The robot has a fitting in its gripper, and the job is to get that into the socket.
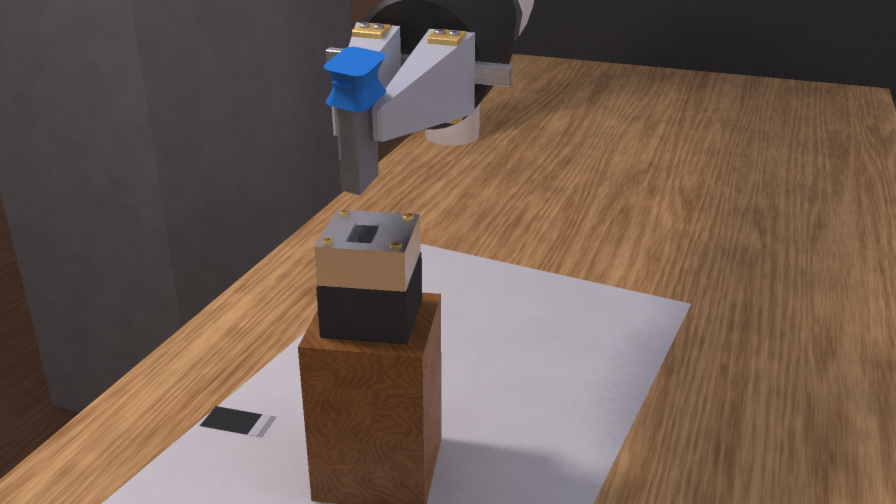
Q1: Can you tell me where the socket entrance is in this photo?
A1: (363, 232)
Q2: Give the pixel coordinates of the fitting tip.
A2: (360, 183)
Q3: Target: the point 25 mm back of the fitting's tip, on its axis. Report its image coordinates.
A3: (358, 140)
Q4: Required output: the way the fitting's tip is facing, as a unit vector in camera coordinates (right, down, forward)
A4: [-0.03, 0.80, 0.60]
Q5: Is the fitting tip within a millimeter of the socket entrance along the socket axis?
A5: no
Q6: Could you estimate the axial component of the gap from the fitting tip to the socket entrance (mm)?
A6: 30.6 mm
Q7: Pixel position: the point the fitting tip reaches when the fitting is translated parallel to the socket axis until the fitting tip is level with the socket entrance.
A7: (362, 237)
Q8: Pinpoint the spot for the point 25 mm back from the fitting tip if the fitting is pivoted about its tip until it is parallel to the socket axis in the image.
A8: (357, 136)
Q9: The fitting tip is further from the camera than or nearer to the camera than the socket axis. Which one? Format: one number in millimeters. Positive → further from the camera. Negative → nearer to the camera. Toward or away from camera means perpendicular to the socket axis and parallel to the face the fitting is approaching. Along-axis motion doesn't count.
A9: -5.8
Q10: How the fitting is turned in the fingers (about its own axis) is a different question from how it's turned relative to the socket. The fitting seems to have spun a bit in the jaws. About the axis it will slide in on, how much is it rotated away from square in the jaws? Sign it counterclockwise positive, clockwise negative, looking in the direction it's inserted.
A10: -5°
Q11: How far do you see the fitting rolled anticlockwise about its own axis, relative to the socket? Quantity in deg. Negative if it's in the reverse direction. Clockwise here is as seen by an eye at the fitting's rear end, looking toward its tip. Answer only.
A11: -15
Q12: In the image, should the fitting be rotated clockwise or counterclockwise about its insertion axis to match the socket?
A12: counterclockwise
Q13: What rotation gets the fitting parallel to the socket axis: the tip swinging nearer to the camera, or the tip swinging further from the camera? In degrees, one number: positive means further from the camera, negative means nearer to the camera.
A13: -10
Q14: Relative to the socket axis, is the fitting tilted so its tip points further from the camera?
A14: yes
